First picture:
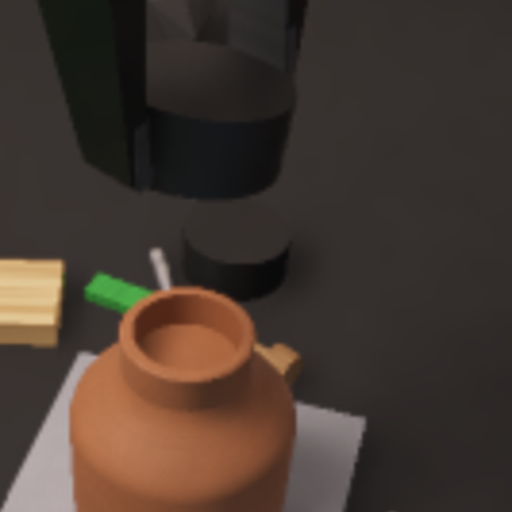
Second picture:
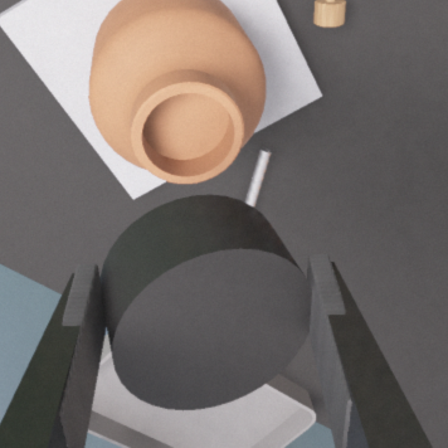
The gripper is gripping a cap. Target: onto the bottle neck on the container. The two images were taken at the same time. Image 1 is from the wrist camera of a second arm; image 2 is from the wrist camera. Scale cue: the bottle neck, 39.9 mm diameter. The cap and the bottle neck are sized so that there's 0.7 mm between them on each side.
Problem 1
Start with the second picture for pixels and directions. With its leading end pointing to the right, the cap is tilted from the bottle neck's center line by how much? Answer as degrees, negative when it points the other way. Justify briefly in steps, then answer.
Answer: Leading end at (192,272)
20 mm back along its center line: (216,331)
If it were straight, that would be at (202,334)
The difference has a component of 13.7 px to the right
At about 4.63 px/mm, that's 13.7 / 4.63 = 3.0 mm
Its tail end leans asin(3.0 / 20) = 9° that way, so its leading end points to the left
=> -9

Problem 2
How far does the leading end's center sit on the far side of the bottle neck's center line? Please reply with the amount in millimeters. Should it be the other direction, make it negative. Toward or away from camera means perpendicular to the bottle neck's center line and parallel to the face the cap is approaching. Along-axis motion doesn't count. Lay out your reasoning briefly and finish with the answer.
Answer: The second picture: leading end at (192,272), bottle neck at (188,136)
The first picture: leading end at (191,153), bottle neck at (187,331)
Let g be the gap along the axis, d the offset away from the second picture's camera, and s the offset to the right in the second picture
s ≈ -6.6 mm
In the second picture it looks 33.0 mm out along the axis: 0.46 g + 0.89 d + 0.03 s = 33.0
In the first picture it looks 44.3 mm out along the axis: 0.72 g - 0.39 d + 0.57 s = 44.3
Solving: g = 67.9 mm, d = 2.2 mm
=> 2.2
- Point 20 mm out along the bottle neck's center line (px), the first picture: (190,279)
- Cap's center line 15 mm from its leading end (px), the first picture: (200,100)
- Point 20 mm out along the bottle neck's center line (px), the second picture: (195,164)
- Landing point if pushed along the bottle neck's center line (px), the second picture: (171,145)
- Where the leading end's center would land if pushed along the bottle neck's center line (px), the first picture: (180,346)
